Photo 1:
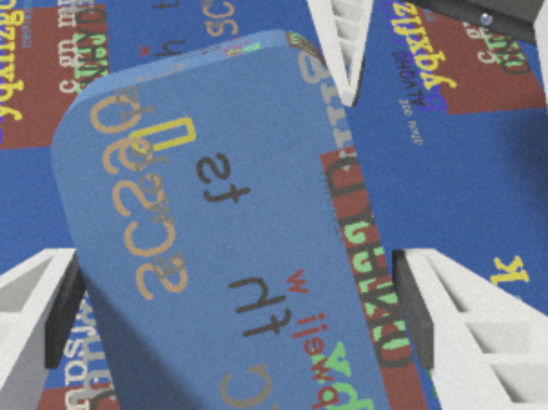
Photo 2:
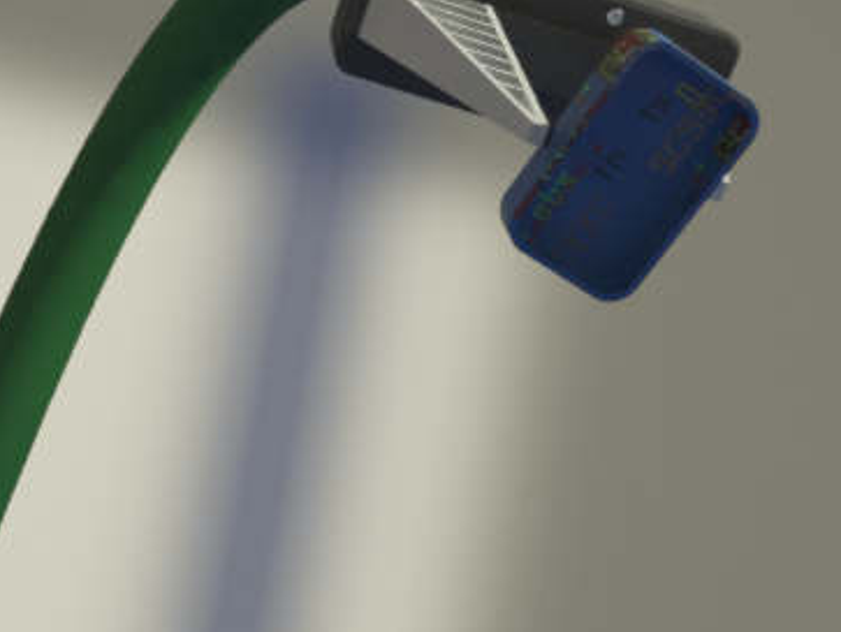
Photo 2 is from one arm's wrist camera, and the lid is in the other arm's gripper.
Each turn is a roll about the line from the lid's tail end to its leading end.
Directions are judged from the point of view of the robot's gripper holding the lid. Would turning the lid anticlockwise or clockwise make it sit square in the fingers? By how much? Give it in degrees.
Clockwise, 15.7°
